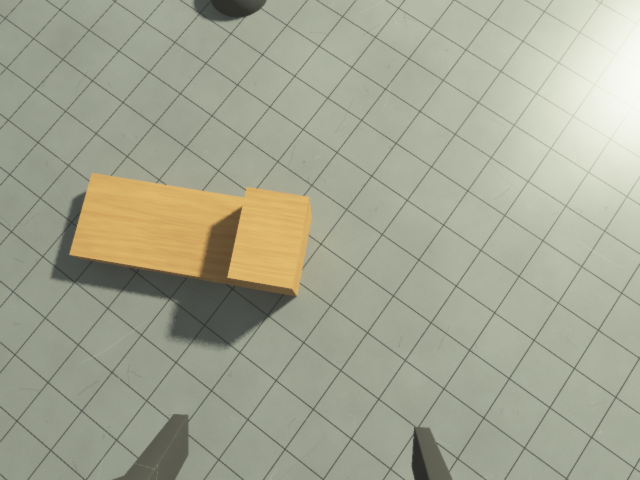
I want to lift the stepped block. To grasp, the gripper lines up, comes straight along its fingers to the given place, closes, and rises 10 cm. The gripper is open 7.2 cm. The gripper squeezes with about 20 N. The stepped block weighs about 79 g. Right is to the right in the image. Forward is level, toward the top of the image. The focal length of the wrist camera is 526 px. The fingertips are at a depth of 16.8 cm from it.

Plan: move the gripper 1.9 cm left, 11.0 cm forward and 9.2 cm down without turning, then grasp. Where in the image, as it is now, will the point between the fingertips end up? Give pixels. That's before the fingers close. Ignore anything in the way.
(276, 194)

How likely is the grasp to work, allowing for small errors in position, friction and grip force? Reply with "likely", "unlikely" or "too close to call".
likely

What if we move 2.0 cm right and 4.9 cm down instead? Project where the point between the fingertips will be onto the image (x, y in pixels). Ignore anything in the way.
(357, 421)

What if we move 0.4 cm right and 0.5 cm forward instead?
(313, 426)
